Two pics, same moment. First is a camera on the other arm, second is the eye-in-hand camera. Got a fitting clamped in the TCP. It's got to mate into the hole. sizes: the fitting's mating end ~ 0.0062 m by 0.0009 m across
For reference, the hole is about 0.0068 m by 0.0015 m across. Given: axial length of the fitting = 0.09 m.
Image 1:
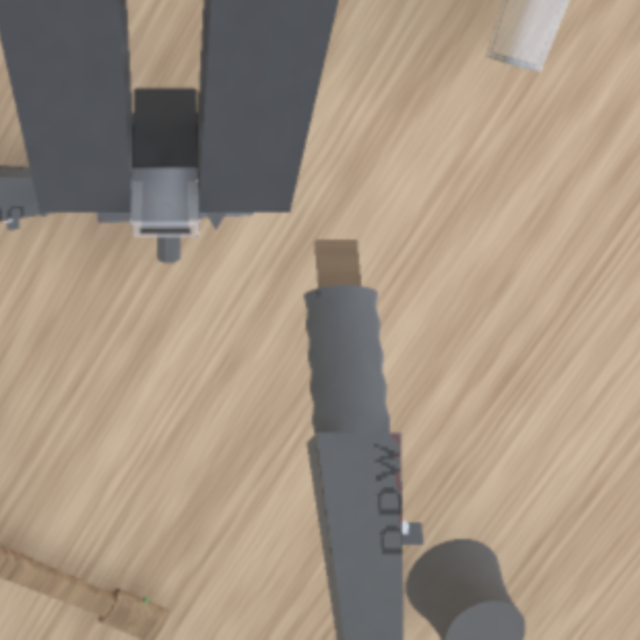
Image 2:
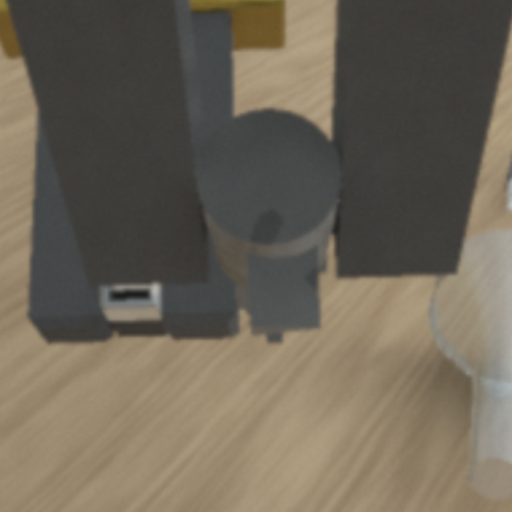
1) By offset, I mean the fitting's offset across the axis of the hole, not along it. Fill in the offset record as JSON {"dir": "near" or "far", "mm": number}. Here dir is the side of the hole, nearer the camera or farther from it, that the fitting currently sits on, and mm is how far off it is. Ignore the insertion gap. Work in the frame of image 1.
{"dir": "far", "mm": 5.3}

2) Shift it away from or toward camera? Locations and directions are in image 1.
Toward

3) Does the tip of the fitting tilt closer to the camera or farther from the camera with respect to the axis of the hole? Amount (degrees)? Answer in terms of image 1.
Closer, 5°

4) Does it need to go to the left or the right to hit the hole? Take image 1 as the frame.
left

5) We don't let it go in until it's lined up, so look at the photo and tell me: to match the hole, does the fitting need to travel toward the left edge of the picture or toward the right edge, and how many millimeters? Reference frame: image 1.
Toward the left edge, 24.8 mm

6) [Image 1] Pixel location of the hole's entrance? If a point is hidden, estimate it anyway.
[165, 231]

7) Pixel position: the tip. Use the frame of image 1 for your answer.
[335, 240]

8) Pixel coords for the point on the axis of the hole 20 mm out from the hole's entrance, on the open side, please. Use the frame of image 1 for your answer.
[165, 366]

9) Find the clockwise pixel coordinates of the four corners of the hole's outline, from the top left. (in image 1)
[141, 229], [188, 229], [188, 233], [141, 233]

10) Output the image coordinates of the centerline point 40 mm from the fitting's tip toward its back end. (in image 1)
[360, 534]

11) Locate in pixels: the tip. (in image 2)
[273, 304]

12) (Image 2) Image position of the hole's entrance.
[129, 294]

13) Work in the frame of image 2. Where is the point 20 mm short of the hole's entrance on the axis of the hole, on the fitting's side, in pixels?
[114, 263]

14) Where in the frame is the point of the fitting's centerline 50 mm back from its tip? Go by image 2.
[271, 250]

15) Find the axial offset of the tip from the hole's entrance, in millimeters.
0.2 mm

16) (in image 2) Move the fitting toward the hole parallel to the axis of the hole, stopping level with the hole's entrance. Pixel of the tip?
[273, 305]

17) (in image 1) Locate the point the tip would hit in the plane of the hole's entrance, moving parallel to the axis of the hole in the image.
[335, 239]

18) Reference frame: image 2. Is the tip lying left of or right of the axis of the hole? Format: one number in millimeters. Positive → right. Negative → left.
25.3

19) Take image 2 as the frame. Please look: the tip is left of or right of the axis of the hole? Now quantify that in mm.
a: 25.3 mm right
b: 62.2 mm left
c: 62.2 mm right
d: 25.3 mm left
a
